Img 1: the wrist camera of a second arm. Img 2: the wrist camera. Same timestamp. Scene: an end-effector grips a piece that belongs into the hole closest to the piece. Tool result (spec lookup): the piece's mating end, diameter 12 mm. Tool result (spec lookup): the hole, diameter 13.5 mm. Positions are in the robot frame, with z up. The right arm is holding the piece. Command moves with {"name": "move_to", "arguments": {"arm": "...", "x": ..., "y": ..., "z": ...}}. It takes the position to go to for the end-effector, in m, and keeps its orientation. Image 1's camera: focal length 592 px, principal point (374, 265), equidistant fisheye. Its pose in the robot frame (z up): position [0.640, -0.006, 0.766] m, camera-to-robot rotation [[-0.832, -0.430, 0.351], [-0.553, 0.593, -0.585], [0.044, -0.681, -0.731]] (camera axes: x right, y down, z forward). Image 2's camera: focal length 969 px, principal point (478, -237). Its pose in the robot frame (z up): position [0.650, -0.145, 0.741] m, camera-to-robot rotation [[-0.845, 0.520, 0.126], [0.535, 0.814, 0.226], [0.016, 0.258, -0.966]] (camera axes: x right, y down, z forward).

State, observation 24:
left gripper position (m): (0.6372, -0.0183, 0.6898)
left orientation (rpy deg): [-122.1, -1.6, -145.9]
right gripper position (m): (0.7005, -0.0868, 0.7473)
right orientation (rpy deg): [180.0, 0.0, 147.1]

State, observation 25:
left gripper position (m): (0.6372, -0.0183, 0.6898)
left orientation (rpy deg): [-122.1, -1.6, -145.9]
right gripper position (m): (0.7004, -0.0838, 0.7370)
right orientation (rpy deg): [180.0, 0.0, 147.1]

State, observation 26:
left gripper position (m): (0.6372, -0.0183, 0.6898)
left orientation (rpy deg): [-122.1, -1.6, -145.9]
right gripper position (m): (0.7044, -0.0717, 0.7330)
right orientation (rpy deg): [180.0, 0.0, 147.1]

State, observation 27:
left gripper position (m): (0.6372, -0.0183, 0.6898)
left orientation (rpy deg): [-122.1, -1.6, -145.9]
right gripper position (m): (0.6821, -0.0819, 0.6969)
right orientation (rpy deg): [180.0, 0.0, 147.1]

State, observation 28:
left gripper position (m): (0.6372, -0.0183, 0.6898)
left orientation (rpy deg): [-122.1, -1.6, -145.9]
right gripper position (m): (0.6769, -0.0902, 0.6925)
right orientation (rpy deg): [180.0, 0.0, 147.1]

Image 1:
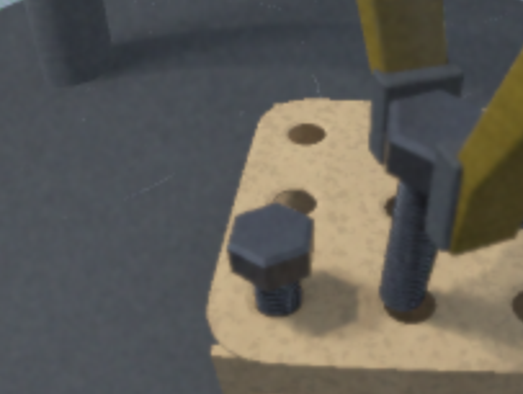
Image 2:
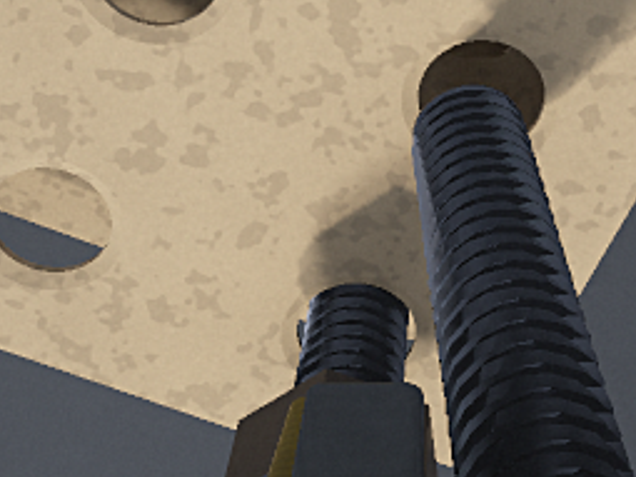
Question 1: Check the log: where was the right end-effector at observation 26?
(0.7044, -0.0717, 0.7330)

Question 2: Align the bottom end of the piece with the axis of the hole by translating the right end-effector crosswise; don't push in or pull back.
{"name": "move_to", "arguments": {"arm": "right", "x": 0.6746, "y": -0.0909, "z": 0.6925}}

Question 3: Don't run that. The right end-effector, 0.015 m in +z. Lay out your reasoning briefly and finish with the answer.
Now at (0.6769, -0.0902, 0.6925)
Move by (0.0000, 0.0000, 0.0150)
x: 0.6769 + 0.0000 = 0.6769
y: -0.0902 + 0.0000 = -0.0902
z: 0.6925 + 0.0150 = 0.7075
So: {"name": "move_to", "arguments": {"arm": "right", "x": 0.6769, "y": -0.0902, "z": 0.7075}}
